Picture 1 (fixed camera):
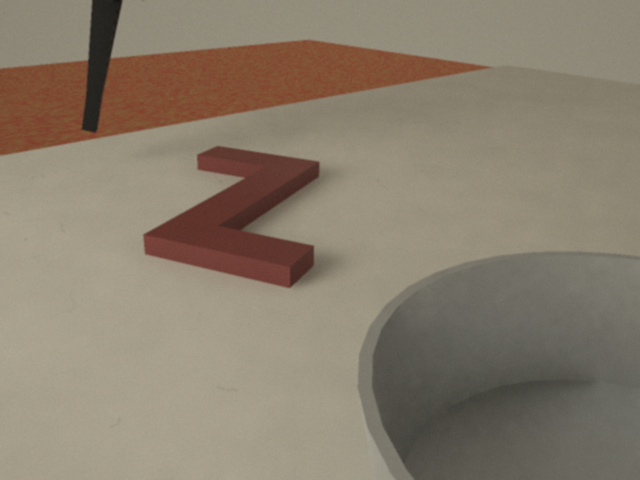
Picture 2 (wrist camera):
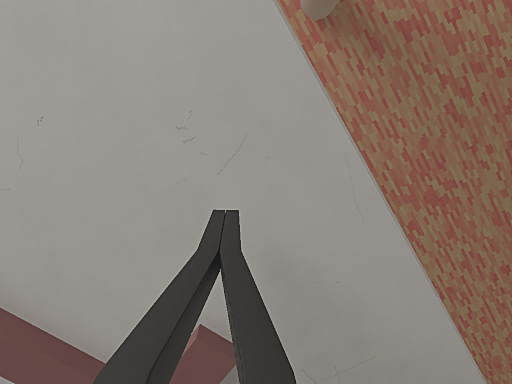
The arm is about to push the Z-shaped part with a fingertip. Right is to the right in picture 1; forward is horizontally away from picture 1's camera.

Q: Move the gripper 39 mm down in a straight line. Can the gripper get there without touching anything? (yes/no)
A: no
